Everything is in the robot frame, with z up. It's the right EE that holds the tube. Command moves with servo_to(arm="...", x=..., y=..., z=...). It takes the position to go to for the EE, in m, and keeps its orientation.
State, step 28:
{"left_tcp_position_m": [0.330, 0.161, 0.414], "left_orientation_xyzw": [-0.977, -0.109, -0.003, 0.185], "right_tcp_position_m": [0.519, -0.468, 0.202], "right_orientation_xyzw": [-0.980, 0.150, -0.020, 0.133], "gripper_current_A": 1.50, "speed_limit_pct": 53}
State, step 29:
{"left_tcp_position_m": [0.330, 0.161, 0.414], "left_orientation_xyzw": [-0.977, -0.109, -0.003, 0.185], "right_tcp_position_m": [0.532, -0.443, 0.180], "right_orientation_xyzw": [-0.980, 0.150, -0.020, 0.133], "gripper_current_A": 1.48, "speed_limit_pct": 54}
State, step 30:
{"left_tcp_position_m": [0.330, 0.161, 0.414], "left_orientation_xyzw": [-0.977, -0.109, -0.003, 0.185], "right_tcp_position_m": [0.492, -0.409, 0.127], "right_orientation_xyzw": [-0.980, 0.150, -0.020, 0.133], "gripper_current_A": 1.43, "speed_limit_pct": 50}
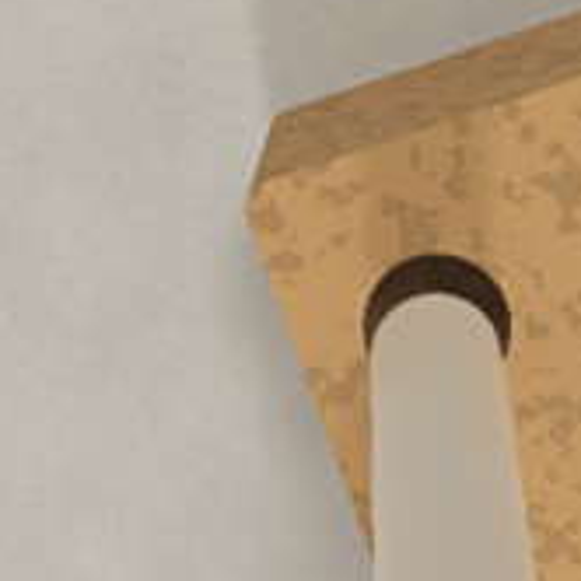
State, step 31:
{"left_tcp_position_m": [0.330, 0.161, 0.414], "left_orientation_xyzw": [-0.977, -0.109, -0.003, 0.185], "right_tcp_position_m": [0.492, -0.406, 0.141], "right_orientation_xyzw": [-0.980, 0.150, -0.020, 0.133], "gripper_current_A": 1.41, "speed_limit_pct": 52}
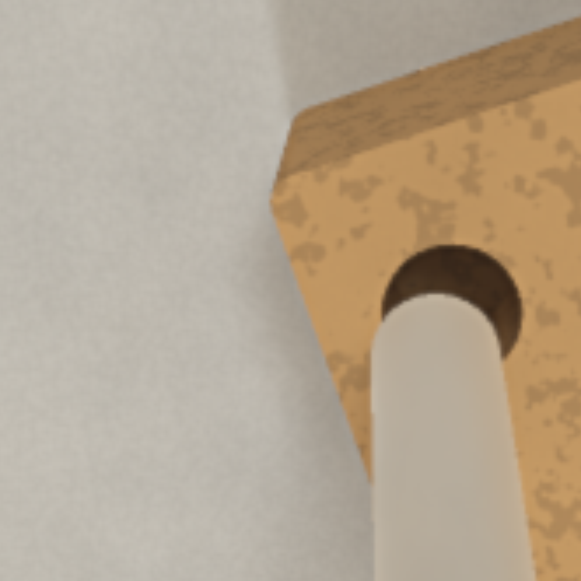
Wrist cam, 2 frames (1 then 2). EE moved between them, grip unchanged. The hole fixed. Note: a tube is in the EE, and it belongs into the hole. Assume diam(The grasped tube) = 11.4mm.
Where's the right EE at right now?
[0.492, -0.406, 0.141]
